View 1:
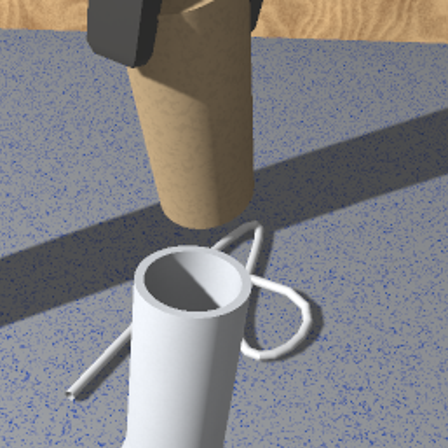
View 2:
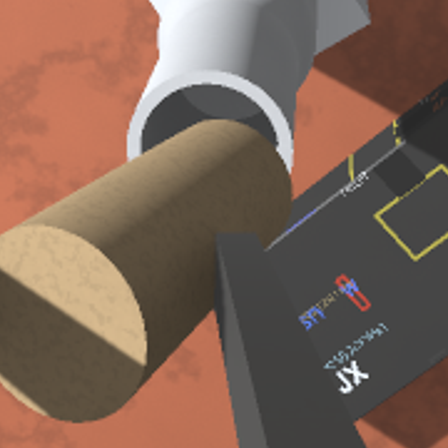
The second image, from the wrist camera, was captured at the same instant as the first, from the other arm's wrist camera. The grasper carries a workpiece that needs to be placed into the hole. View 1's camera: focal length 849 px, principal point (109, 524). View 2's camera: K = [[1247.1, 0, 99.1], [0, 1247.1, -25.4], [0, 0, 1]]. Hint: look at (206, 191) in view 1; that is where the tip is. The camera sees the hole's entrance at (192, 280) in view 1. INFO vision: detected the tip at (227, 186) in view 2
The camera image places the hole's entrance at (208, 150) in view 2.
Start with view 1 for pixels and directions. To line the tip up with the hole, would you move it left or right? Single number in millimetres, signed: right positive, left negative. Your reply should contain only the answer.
-0.7
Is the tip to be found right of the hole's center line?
yes
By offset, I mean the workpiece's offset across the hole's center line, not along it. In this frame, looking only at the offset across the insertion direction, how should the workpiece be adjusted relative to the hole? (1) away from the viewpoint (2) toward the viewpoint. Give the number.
2
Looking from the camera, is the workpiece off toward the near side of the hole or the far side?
Far side
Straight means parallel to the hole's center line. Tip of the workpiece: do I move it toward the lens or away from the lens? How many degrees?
Toward the lens, 15.8°
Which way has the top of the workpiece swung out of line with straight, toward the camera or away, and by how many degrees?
Toward the camera, 15.8°
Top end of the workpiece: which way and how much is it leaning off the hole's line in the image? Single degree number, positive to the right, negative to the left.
-10.7°
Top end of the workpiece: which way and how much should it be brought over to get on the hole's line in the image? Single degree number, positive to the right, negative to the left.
10.7°
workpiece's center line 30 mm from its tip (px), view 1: (188, 54)
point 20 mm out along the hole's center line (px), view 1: (202, 191)
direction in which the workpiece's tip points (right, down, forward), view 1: [0.20, 0.39, 0.90]
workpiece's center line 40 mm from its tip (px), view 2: (77, 305)
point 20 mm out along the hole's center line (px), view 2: (195, 202)
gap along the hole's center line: 17.6 mm
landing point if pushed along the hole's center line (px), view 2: (235, 141)
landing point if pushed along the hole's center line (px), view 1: (197, 268)
